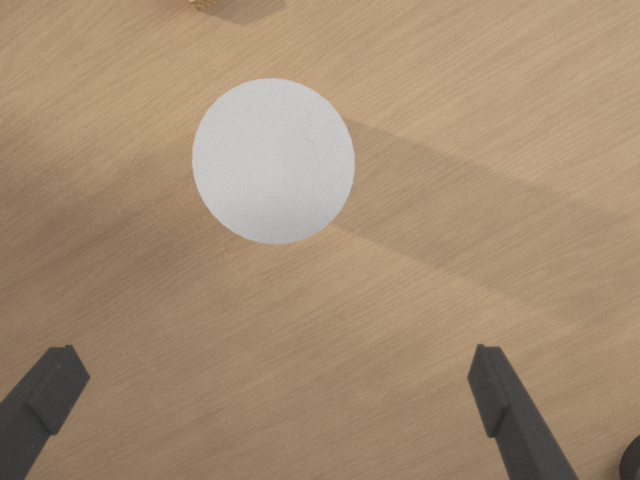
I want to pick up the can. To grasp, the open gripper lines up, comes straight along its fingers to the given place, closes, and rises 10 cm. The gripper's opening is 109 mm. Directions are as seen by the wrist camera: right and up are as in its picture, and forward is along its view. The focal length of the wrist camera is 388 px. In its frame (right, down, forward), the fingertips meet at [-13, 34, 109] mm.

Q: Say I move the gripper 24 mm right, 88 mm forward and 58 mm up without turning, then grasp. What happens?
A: A finger hits the can on the way in.

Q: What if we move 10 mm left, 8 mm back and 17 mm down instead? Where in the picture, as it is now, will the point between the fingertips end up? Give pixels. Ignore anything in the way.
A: [232, 434]

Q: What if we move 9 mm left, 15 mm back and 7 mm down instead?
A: [228, 410]

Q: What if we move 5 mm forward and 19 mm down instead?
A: [276, 419]

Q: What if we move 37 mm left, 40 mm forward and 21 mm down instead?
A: [189, 382]
